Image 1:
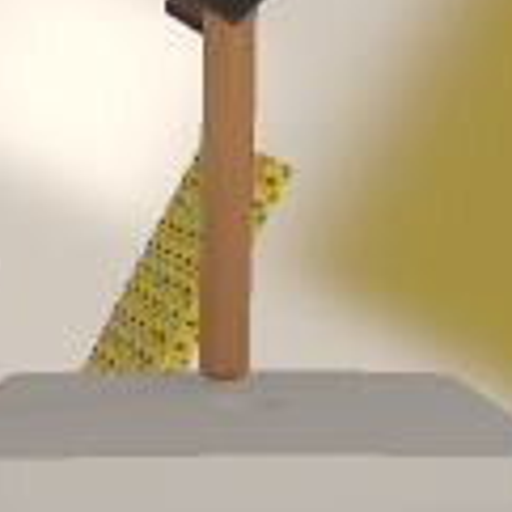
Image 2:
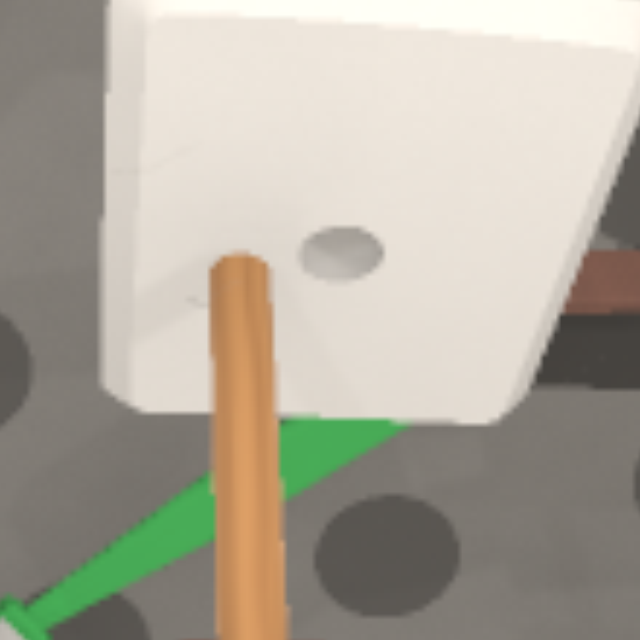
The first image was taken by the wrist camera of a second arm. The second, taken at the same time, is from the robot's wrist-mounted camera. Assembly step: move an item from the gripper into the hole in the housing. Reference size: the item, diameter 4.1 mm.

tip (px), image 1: [223, 377]
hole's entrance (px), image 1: [244, 402]
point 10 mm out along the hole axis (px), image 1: [247, 270]
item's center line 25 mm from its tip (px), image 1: [229, 67]
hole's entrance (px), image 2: [341, 254]
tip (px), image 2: [239, 266]
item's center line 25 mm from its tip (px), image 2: [250, 594]
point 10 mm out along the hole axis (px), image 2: [351, 372]
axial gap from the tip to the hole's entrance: 0.06 cm
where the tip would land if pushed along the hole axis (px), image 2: [239, 259]
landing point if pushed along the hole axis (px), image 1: [223, 385]
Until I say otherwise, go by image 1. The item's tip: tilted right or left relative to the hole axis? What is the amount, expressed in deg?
0°
